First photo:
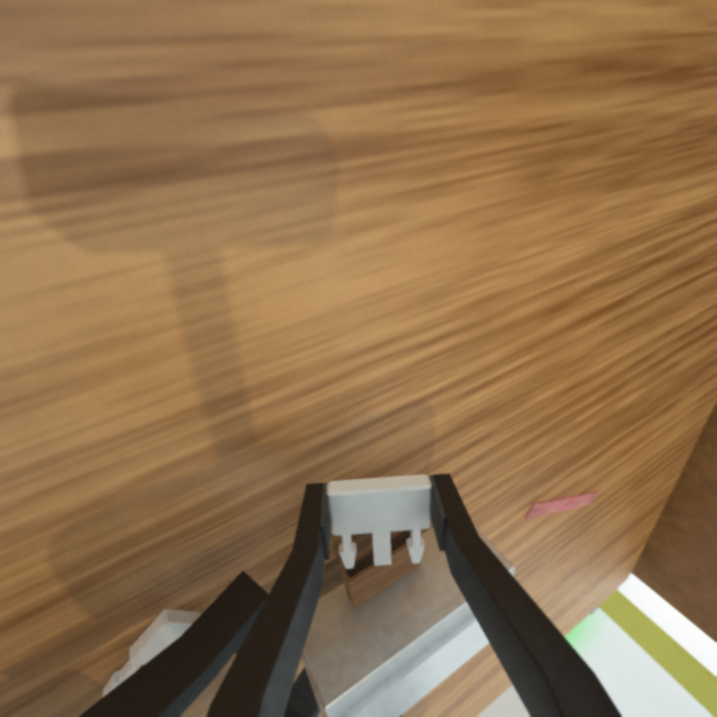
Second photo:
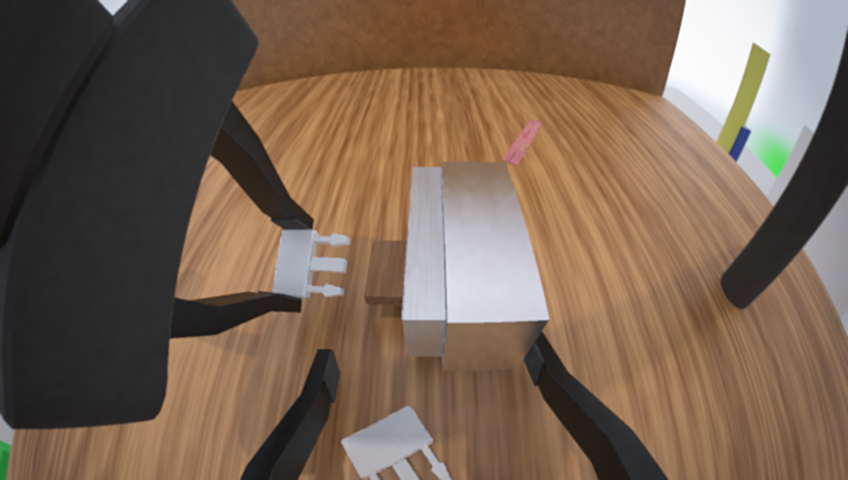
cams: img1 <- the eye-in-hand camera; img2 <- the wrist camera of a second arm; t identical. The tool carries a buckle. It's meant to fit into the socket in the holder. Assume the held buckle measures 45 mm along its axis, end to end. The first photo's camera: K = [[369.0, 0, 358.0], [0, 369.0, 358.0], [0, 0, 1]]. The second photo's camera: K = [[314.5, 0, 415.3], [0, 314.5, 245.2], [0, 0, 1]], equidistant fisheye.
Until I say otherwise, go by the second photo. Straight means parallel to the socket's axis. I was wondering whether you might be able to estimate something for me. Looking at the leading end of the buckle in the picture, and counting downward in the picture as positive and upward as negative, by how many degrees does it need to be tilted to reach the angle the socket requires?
-1.9°
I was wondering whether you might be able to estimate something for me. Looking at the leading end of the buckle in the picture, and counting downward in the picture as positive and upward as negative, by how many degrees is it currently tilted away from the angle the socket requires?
+1.9°
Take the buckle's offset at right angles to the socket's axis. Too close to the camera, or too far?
Too close.
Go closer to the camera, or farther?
Farther.
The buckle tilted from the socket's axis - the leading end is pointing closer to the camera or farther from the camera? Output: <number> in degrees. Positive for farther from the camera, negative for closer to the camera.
-7.3
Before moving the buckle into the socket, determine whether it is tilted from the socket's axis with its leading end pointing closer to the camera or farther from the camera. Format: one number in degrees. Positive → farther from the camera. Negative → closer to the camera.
-7.3
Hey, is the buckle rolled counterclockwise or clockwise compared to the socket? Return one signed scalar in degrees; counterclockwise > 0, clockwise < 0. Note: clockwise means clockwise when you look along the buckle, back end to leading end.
-26.0
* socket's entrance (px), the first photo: [380, 551]
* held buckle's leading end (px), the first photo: [382, 560]
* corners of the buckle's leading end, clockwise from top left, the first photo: [345, 558], [418, 553], [420, 563], [345, 568]
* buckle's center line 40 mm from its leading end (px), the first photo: [379, 492]
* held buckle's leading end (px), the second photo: [345, 265]
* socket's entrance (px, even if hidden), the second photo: [369, 270]
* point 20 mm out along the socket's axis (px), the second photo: [336, 270]
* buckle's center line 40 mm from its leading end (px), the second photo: [285, 262]
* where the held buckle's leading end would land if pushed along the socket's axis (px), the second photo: [365, 266]
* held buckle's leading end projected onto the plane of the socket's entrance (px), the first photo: [384, 575]
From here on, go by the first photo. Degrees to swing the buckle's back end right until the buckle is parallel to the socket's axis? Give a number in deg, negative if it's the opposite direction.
-3.6
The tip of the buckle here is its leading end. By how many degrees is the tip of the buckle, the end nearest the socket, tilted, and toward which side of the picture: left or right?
3.6° to the left
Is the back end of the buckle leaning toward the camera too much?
No
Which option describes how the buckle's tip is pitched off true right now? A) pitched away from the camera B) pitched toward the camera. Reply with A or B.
B
